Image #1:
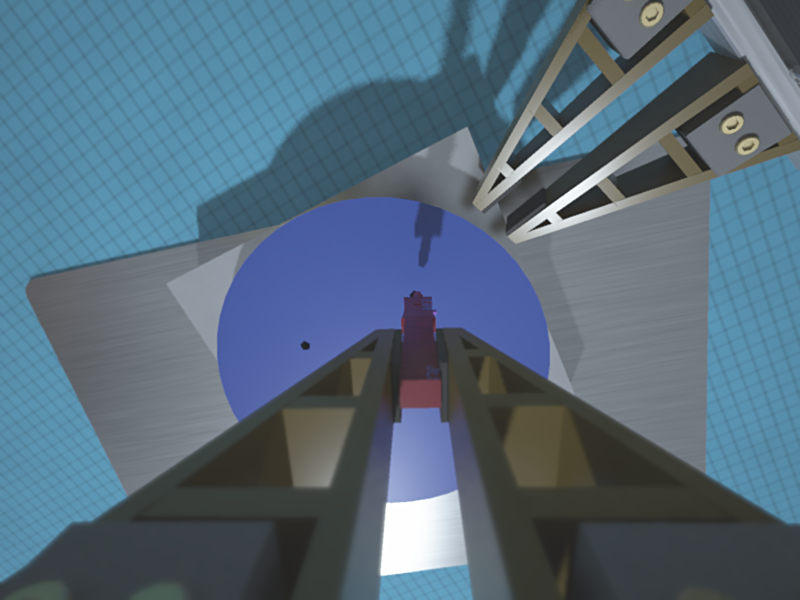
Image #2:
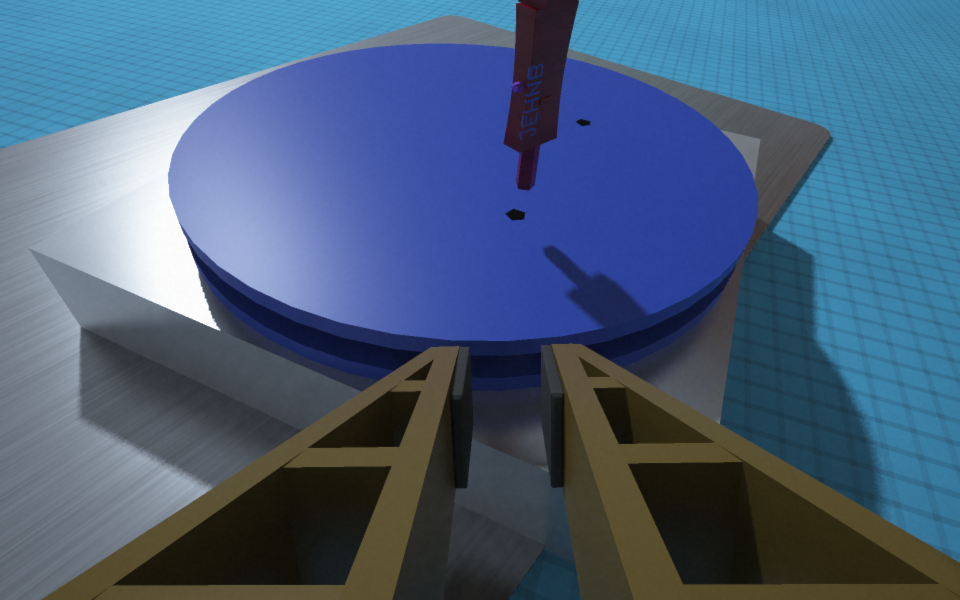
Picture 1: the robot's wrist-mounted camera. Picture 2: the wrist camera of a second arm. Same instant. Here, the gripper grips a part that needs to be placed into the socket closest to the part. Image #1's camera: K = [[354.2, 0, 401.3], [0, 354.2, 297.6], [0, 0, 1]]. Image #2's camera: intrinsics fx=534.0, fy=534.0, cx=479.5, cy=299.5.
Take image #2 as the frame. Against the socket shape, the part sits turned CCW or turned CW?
CW
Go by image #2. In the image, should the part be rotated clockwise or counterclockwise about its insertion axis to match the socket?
counterclockwise
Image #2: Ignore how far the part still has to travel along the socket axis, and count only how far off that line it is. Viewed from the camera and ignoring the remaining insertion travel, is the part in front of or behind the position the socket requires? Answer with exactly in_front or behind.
in_front
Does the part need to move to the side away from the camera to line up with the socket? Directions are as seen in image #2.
Yes
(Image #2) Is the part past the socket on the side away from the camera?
No
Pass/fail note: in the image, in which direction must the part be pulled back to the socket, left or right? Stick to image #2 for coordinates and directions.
Left
